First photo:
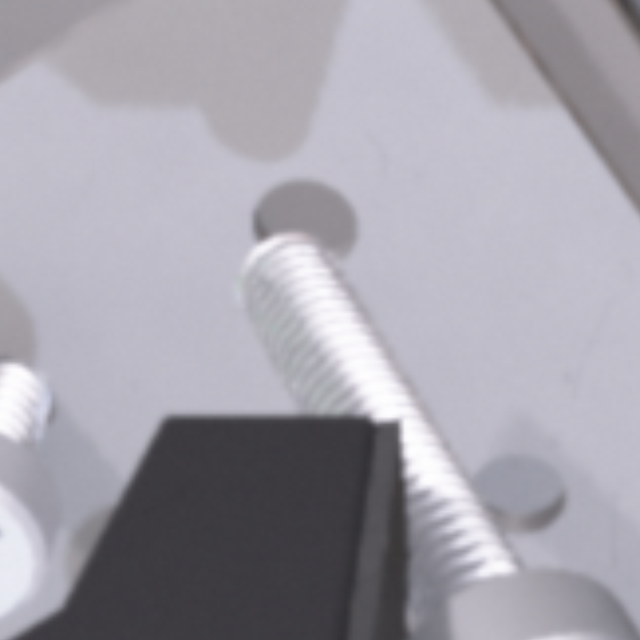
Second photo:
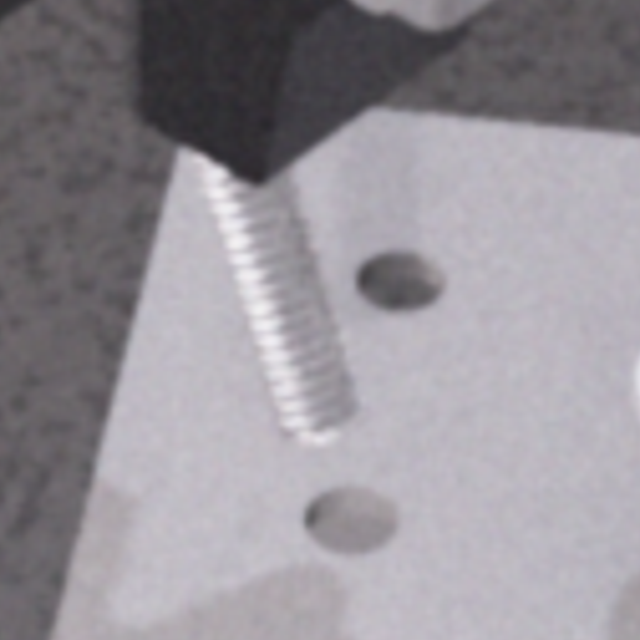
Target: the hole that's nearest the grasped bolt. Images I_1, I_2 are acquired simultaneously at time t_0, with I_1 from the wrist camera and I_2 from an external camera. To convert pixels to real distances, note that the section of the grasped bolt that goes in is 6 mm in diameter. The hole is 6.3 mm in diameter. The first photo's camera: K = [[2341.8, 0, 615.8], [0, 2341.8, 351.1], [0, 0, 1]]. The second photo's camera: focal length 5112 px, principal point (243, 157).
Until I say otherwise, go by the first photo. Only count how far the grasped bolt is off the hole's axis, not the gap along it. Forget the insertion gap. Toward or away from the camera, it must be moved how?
Away from the camera
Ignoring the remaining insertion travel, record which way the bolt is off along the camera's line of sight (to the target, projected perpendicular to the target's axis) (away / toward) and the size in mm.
Toward, 2.5 mm
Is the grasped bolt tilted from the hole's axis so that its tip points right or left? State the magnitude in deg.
21.4° left
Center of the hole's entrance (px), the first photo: (305, 226)
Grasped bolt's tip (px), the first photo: (286, 277)
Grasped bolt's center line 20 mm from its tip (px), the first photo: (397, 474)
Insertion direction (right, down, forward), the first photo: [-0.01, -0.53, 0.85]
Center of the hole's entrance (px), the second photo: (351, 520)
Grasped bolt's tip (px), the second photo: (324, 423)
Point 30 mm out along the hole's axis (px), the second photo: (356, 177)
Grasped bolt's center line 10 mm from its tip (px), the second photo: (282, 289)
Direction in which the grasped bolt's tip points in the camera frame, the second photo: [0.27, 0.87, 0.42]
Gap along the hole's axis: 10.5 mm
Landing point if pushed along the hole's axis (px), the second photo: (323, 539)
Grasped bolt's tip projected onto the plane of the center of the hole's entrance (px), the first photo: (306, 189)
